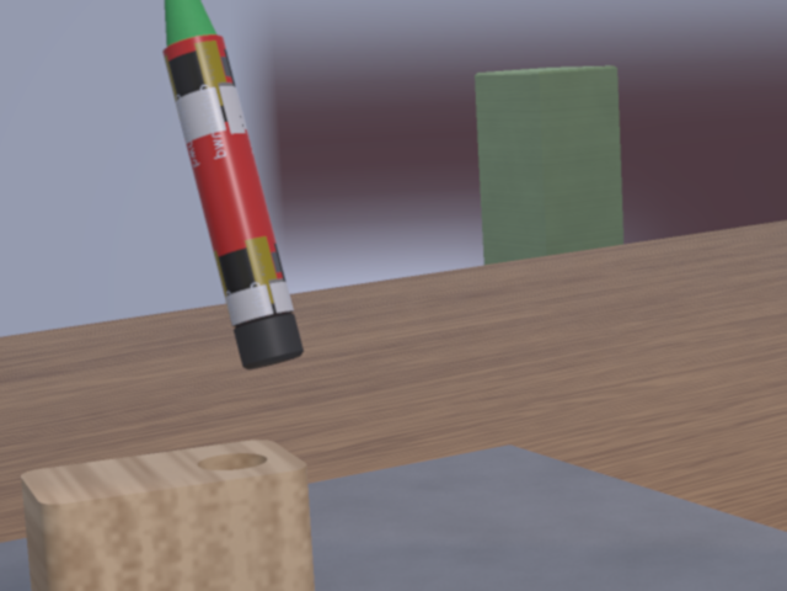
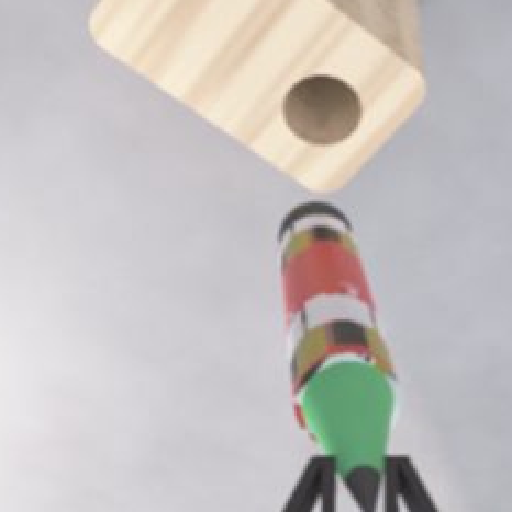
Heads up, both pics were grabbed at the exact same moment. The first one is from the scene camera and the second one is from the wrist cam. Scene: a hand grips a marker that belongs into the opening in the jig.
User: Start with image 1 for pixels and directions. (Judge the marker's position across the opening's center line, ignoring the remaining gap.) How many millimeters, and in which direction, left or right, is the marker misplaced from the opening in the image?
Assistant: 12 mm, right
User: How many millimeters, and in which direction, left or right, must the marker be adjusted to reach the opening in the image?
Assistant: 12 mm, left
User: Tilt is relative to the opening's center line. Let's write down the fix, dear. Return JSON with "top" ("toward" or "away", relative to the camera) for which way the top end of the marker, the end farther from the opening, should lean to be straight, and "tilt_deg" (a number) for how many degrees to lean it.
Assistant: {"top": "toward", "tilt_deg": 14}
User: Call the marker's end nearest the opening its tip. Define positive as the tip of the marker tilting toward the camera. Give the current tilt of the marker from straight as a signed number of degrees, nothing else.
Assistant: 14
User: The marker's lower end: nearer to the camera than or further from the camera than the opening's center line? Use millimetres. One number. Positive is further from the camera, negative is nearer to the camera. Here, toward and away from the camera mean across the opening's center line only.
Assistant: -10
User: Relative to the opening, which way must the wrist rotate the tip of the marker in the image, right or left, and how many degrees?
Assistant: Left, 10 degrees
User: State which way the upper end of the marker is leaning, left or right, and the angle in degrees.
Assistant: Left, 10 degrees
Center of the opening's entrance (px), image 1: (232, 461)
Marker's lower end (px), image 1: (274, 362)
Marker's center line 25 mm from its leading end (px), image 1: (249, 264)
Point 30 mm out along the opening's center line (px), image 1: (224, 344)
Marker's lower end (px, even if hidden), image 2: (315, 235)
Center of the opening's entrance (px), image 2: (322, 111)
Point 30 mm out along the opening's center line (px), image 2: (318, 181)
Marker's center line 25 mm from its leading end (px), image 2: (322, 274)
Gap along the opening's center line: 26 mm
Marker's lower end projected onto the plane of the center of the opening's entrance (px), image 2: (318, 171)
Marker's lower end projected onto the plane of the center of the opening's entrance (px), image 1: (281, 467)
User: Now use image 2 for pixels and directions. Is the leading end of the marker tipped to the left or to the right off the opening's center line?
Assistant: Left
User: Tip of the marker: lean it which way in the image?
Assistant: Right
